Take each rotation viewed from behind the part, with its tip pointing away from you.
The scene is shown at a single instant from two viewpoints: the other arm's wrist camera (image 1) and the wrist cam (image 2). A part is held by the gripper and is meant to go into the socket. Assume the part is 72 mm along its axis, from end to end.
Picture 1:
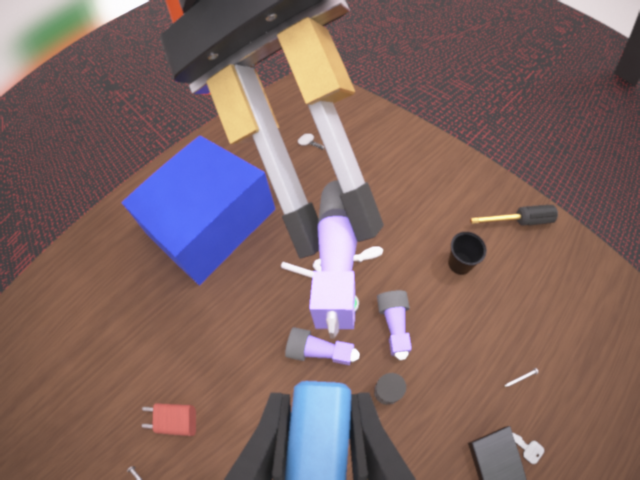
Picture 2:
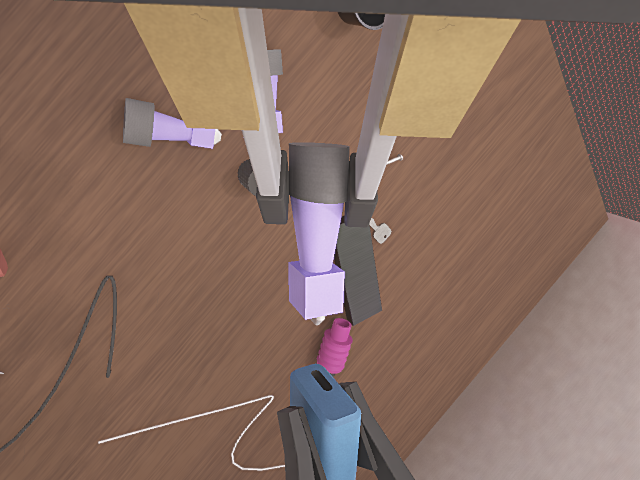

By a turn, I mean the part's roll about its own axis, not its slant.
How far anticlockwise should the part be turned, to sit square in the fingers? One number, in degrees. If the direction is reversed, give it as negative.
-24
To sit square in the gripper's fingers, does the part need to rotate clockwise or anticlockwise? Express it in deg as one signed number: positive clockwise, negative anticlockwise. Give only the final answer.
+24
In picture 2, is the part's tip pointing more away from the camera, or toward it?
away
